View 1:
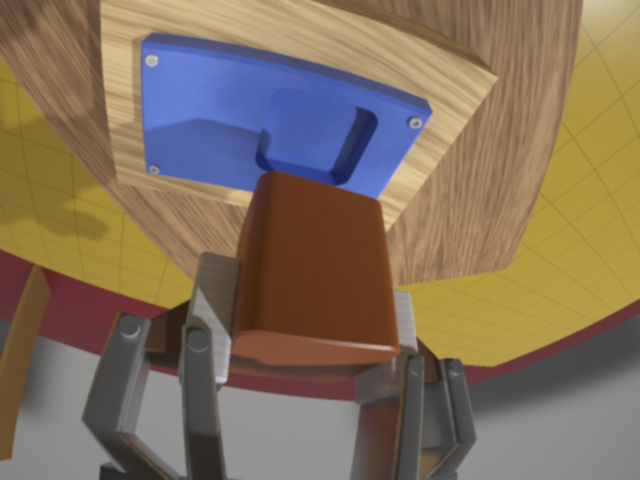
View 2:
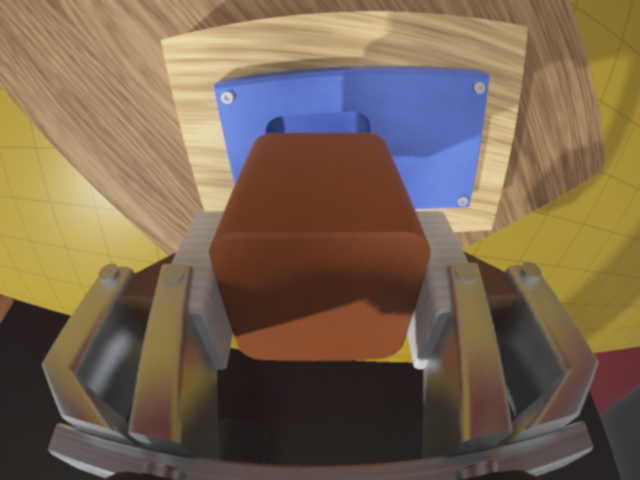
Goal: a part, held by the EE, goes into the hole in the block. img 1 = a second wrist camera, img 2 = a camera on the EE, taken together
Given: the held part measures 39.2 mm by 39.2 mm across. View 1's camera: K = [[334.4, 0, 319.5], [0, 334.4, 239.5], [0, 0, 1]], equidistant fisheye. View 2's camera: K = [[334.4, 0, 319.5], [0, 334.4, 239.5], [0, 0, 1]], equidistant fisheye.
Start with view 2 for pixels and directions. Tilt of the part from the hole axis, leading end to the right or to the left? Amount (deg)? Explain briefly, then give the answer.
Leading end at [319, 191]
30 mm back along its center line: [319, 257]
If it were straight, that would be at [319, 257]
The difference has a component of 0.0 px to the left
At about 4.26 px/mm, that's 0.0 / 4.26 = 0.0 mm
Its tail end leans asin(0.0 / 30) = 0° that way
So: 0°
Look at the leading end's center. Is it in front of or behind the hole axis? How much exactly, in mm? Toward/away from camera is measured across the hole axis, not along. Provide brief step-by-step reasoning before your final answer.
View 2: leading end at [319, 191], hole at [320, 161]
View 1: leading end at [305, 223], hole at [313, 142]
Let g be the gap along the axis, d the offset away from view 2's camera, and s the offset to the right in view 2
s ≈ -0.3 mm
In view 2 it looks 9.3 mm out along the axis: 0.43 g + 0.9 d = 9.3
In view 1 it looks 26.3 mm out along the axis: 0.6 g - 0.75 d - 0.27 s = 26.3
Solving: g = 35.4 mm, d = -6.6 mm
So: in front, 6.6 mm
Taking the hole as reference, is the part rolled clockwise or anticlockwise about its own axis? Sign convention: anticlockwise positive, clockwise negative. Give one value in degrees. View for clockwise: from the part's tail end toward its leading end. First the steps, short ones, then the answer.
Across its leading end, its midline runs from [258, 192] to [380, 191]
Matched to the hole, that would run from [259, 196] to [380, 188]
So it's rolled about 4° clockwise
So: -4
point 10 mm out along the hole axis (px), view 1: [313, 158]
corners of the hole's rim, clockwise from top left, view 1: [273, 84], [383, 114], [344, 188], [252, 168]
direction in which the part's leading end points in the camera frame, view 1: [0.00, -0.81, 0.59]
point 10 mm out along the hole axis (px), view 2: [320, 172]
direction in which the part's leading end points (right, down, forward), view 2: [0.00, -0.63, 0.78]
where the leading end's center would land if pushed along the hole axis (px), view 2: [319, 146]
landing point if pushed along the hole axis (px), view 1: [308, 154]
